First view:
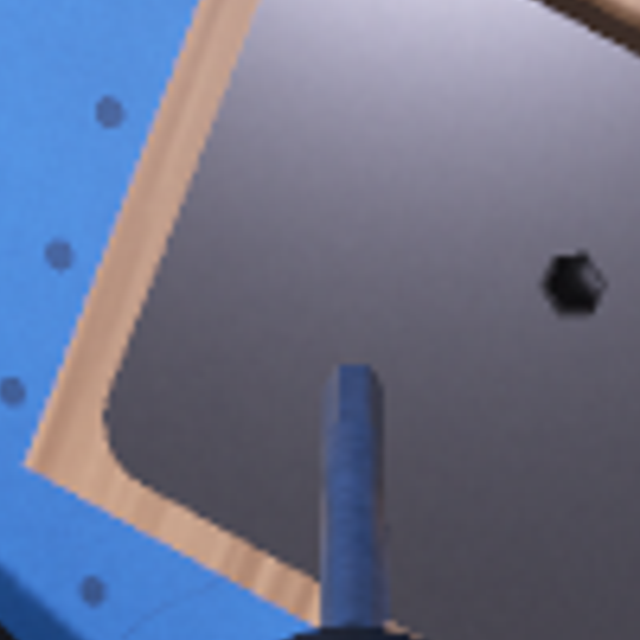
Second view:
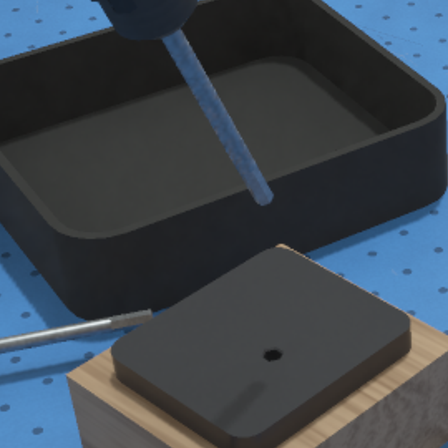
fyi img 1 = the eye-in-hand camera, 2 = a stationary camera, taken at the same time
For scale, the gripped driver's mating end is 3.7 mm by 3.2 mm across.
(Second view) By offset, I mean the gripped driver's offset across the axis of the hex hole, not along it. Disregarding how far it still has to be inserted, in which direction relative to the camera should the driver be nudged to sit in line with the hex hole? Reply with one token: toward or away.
toward
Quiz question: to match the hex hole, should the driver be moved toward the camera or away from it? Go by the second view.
Toward it
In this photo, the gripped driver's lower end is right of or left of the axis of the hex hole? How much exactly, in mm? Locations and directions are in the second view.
2.1 mm right
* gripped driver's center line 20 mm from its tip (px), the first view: (353, 515)
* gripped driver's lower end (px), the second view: (265, 199)
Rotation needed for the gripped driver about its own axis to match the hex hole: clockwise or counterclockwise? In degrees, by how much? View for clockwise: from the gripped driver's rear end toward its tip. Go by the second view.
Unclear from this view: probably between 15° clockwise and 15° counterclockwise. A closer look or another angle would help.
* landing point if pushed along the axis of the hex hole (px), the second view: (281, 347)
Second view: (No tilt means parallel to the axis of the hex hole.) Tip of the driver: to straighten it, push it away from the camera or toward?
Toward
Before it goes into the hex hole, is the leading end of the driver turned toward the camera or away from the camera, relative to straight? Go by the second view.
away
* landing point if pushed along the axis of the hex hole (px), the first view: (535, 268)
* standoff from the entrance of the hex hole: 37.4 mm
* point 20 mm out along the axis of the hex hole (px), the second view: (263, 277)
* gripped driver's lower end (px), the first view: (353, 387)
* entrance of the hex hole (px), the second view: (272, 354)
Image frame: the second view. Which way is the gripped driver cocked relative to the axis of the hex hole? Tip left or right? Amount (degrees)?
16° right
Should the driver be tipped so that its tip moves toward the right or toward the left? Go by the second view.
Its tip should move toward the left.
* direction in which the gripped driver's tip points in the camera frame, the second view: [0.23, 0.56, 0.80]
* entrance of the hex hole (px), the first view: (572, 285)
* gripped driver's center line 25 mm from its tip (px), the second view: (217, 114)
